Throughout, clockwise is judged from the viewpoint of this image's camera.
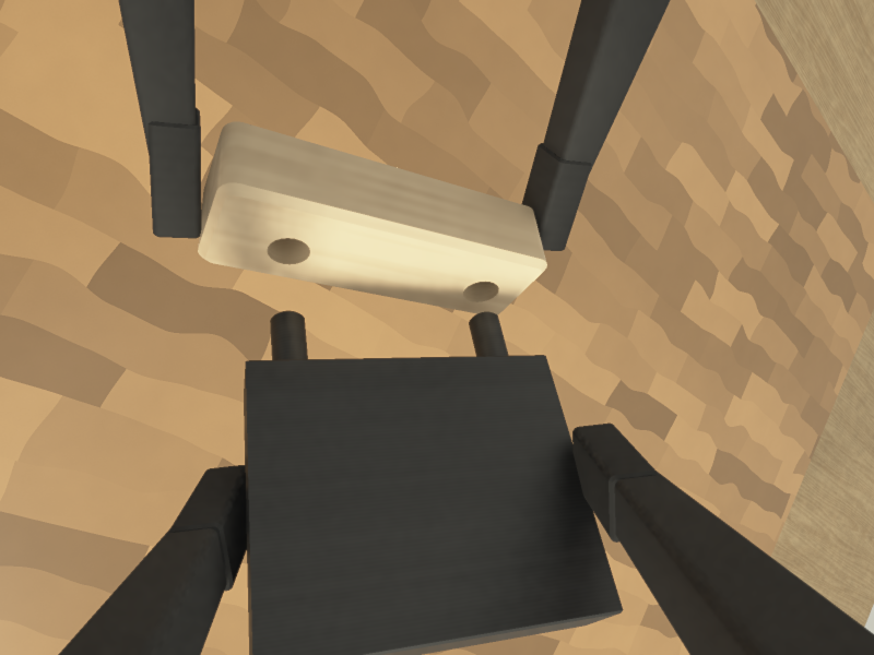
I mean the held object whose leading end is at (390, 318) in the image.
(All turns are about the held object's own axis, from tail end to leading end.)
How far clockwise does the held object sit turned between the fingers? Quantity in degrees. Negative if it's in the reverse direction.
16
